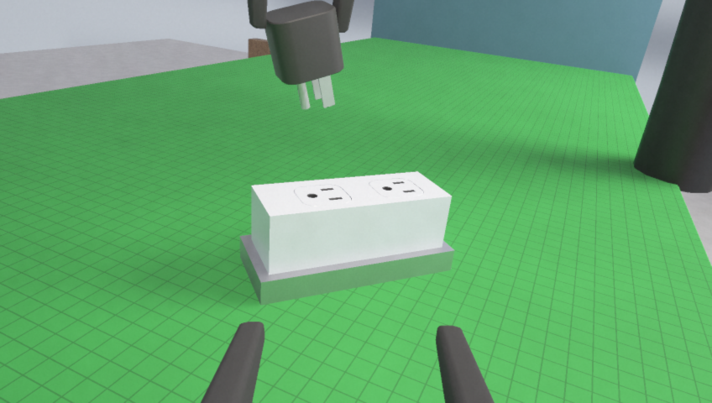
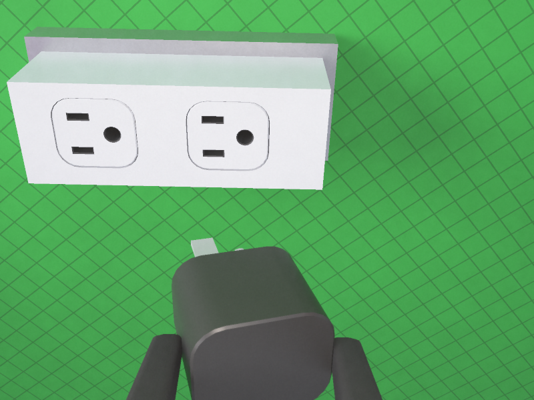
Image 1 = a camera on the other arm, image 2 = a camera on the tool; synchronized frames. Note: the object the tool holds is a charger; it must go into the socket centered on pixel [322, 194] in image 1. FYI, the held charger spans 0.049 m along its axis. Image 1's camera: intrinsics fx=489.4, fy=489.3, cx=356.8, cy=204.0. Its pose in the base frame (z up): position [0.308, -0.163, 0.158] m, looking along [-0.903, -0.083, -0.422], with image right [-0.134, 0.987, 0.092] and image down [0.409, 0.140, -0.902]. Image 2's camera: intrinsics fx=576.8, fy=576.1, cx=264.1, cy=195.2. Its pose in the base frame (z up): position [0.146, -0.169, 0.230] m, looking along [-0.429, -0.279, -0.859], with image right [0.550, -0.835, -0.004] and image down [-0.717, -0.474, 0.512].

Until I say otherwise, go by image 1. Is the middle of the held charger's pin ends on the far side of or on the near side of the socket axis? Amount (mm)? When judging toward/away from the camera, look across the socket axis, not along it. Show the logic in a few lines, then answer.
Image 1: tip at [316, 105], socket at [322, 194]
Image 2: tip at [219, 257], socket at [228, 137]
Let g be the gap along the axis, d the offset away from image 1's camera, and s the offset to the right in image 1
s ≈ -6.5 mm
In image 1 it looks 47.7 mm out along the axis: 0.91 g + 0.41 d + 0.01 s = 47.7
In image 2 it looks 35.2 mm out along the axis: 0.43 g + 0.88 d - 0.22 s = 35.2
Solving: g = 45.1 mm, d = 16.3 mm
=> far side, 16.3 mm
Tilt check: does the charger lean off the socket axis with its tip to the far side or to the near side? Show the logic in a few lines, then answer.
If it were straight, the charger would be seen about 76° from end-on
It's seen about 66° from end-on
Its tail end leans 76 - 66 = 10° to the near side, so its tip points to the far side
=> far side
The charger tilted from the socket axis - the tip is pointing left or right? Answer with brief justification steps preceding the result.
Tip at [316, 105]
30 mm back along its center line: [305, 49]
If it were straight, that would be at [319, 46]
The difference has a component of 13.5 px left
At about 1.99 px/mm, that's 13.5 / 1.99 = 6.8 mm
Its tail end leans asin(6.8 / 30) = 13° that way, so its tip points right
=> right
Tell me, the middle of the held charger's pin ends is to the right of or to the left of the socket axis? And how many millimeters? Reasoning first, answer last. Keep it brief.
Tip at [316, 105], socket at [322, 194]
Gap along the axis ≈ 44.9 mm
Pushed straight in, it lands at [311, 182]
Its miss has a component of 11.7 px left
Scale that way ≈ 1.79 px/mm
Offset = 11.7 / 1.79 = 6.5 mm
=> left, 6.5 mm
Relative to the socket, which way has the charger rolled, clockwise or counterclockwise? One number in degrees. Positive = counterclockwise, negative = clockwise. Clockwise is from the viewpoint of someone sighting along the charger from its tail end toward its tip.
0
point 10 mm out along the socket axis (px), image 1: [323, 177]
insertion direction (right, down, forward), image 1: [-0.09, 0.90, 0.42]
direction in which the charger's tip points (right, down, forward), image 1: [0.13, 0.80, 0.59]
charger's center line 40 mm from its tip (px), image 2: [254, 344]
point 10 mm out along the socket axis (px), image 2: [226, 150]
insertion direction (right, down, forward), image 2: [0.00, -0.51, 0.86]
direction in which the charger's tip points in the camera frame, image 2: [-0.27, -0.42, 0.86]
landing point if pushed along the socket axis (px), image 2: [228, 182]
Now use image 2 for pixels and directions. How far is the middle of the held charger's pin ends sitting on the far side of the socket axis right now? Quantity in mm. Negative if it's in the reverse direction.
+17.8
